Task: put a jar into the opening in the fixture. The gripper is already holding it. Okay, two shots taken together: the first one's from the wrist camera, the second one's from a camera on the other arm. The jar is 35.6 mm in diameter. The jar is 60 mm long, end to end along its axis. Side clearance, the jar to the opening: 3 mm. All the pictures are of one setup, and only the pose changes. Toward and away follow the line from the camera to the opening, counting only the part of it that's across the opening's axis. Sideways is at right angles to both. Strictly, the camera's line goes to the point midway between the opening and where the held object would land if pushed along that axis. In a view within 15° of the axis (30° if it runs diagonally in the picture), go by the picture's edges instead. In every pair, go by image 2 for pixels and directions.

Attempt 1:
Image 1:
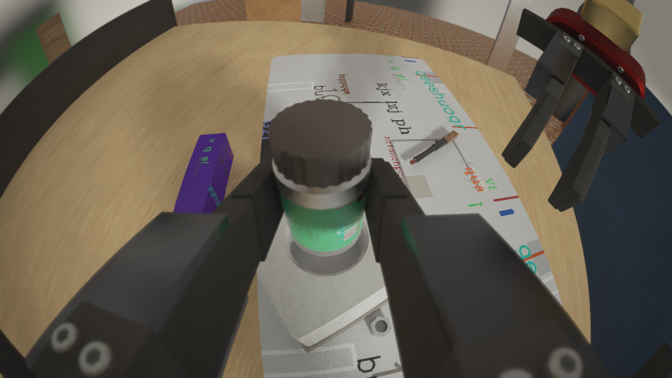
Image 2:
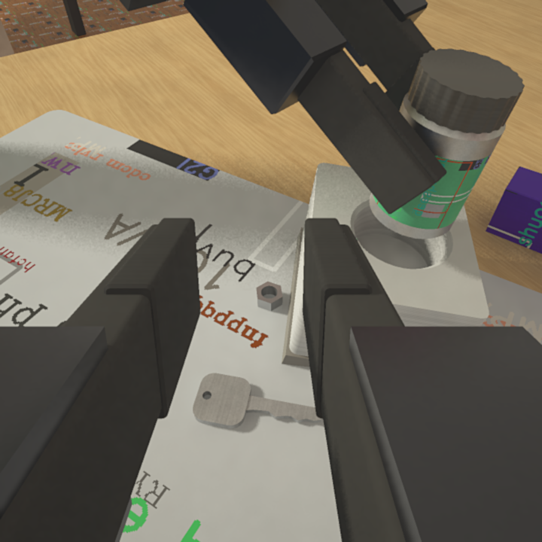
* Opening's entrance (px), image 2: [401, 230]

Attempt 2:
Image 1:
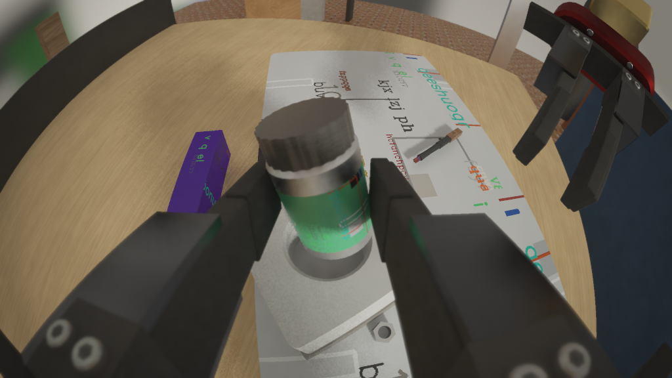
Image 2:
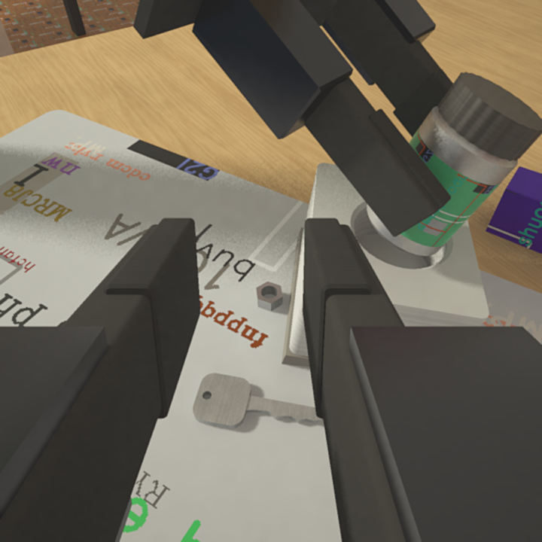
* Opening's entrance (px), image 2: [401, 230]
